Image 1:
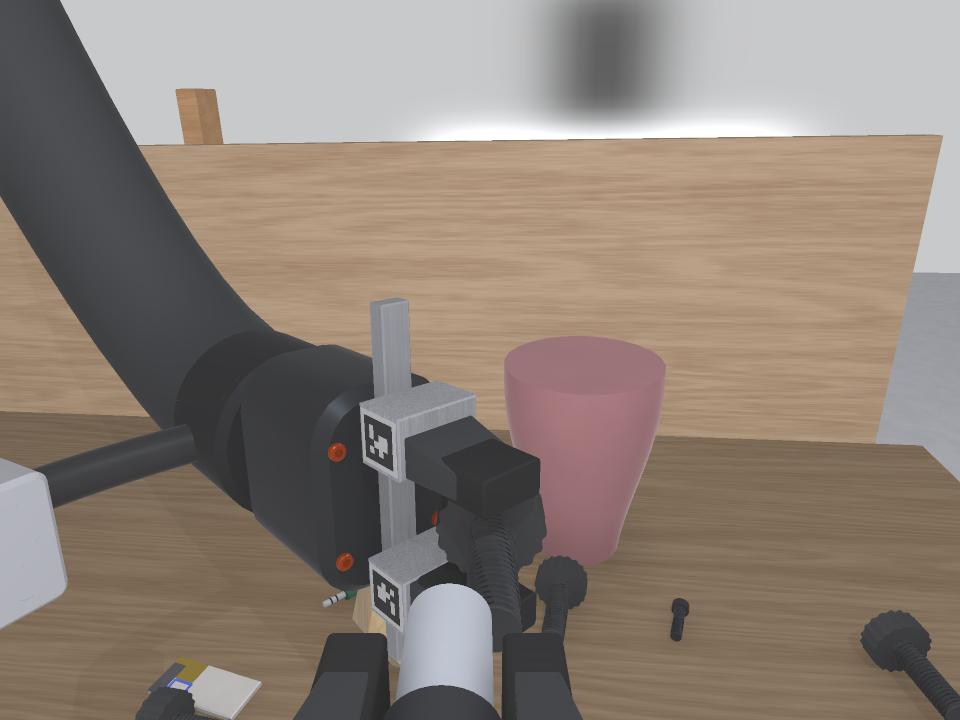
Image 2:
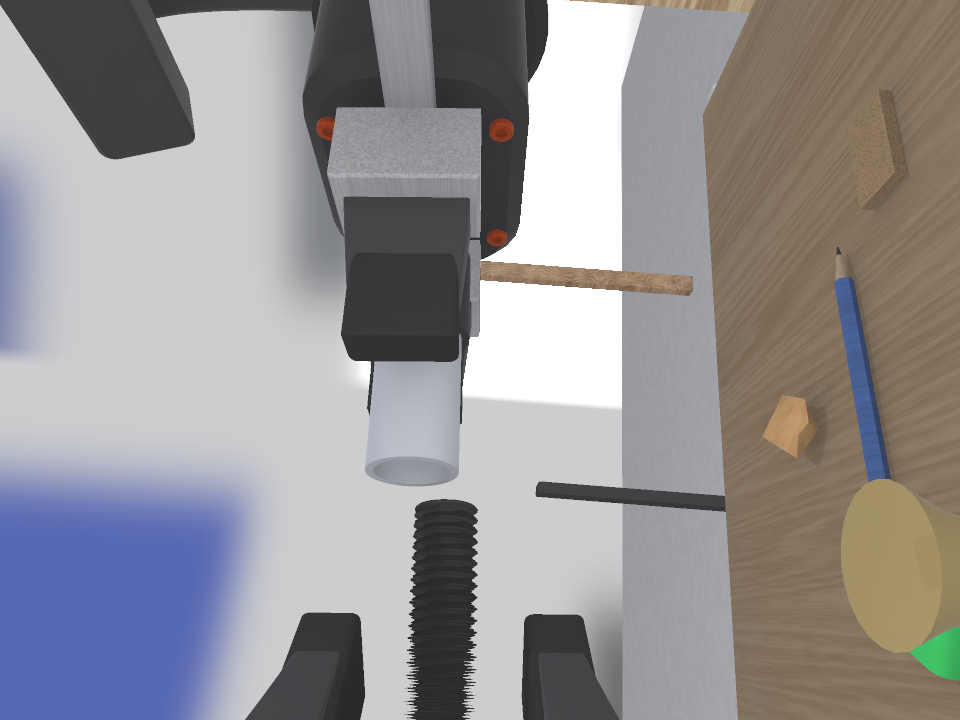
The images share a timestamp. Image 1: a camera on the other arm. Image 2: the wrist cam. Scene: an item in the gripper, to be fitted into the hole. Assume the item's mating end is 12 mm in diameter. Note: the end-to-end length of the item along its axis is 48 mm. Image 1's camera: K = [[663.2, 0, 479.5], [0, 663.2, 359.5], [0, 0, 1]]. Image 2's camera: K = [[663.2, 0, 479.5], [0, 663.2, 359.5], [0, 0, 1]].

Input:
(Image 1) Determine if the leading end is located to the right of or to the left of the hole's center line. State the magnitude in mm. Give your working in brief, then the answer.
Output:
Leading end at [494, 630], hole at [450, 619]
Gap along the axis ≈ 3.8 mm
Pushed straight in, it lands at [494, 643]
Its miss has a component of 45.0 px to the right
Scale that way ≈ 5.04 px/mm
Offset = 45.0 / 5.04 = 8.9 mm
Final answer: 8.9 mm right
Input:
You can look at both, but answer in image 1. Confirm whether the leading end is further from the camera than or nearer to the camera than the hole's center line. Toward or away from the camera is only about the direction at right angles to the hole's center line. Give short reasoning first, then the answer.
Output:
Image 1: leading end at [494, 630], hole at [450, 619]
Image 2: leading end at [446, 507], hole at [412, 472]
Let g be the gap along the axis, d the offset away from image 1's camera, and s the offset to the right in image 1
s ≈ 8.9 mm
In image 1 it looks -1.7 mm out along the axis: 0.62 g - 0.78 d + 0.04 s = -1.7
In image 2 it looks 6.2 mm out along the axis: 0.95 g - 0.04 d + 0.31 s = 6.2
Solving: g = 3.9 mm, d = 5.7 mm
Final answer: Further
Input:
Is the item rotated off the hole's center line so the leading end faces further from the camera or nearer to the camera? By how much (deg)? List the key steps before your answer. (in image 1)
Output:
Leading end at [494, 630]
30 mm back along its center line: [491, 547]
If it were straight, that would be at [491, 547]
The difference has a component of 0.0 px further from the camera
At about 3.51 px/mm, that's 0.0 / 3.51 = 0.0 mm
Its rear end leans asin(0.0 / 30) = 0° that way
Final answer: 0°
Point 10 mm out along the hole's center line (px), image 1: [452, 587]
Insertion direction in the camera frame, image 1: [0.00, 0.30, -0.95]
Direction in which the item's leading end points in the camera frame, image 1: [0.00, 0.30, -0.95]
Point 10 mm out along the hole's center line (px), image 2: [408, 529]
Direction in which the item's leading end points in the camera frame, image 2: [0.01, -0.88, 0.47]
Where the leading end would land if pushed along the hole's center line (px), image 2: [446, 487]
